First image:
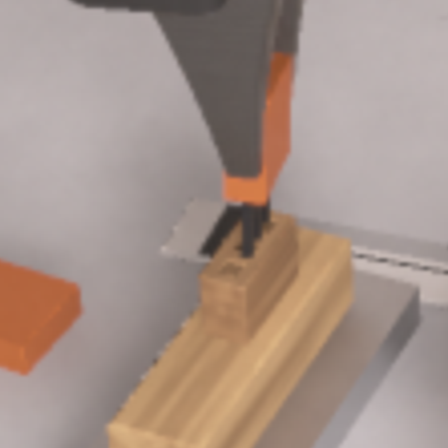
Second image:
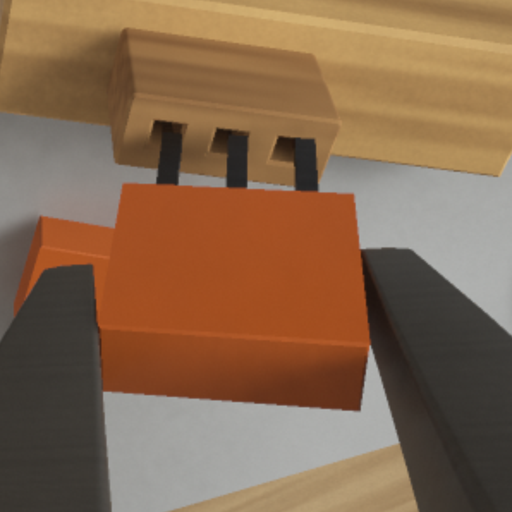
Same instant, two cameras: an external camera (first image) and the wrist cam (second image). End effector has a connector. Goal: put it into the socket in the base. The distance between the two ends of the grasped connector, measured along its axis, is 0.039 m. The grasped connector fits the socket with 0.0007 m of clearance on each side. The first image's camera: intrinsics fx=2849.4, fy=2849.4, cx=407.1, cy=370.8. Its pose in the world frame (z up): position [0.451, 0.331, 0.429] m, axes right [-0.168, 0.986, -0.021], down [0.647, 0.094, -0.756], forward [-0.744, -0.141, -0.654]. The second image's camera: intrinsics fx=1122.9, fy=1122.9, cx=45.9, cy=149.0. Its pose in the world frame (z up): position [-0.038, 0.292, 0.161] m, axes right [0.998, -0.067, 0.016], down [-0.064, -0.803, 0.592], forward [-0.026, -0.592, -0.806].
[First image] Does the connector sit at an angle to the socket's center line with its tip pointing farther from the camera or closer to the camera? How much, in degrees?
Closer, 9.1°

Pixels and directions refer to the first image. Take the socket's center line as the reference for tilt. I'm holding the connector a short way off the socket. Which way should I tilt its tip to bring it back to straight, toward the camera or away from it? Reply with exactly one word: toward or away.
away

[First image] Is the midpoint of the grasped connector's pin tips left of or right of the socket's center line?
Right

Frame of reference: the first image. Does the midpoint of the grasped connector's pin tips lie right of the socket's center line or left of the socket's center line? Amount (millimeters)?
Right, 1.8 mm

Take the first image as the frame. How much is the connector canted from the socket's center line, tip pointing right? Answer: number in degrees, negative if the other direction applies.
-4.6

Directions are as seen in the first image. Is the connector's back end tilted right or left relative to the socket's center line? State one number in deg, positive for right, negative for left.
4.6

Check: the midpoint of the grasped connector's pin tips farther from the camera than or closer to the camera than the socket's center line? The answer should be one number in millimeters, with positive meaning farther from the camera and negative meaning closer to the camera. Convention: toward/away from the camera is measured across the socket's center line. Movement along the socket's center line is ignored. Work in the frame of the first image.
-1.3

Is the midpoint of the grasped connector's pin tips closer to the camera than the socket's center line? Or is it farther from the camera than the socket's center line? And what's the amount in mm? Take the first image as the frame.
Closer, 1.3 mm

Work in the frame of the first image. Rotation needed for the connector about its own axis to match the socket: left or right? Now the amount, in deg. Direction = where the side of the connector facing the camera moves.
Left, 13.1°

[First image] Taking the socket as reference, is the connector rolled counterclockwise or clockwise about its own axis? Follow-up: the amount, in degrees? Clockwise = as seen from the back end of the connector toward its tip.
Counterclockwise, 13.1°
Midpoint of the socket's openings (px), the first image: [247, 245]
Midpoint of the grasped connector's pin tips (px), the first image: [255, 238]
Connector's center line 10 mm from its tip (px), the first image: [256, 197]
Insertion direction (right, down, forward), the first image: [0.02, 0.76, 0.65]
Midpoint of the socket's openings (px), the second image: [227, 144]
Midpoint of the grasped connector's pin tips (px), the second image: [237, 143]
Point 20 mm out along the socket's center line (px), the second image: [253, 249]
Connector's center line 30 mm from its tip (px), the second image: [231, 309]
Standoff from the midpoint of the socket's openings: 2.8 mm
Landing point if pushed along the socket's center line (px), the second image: [234, 130]
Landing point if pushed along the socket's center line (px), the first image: [256, 248]
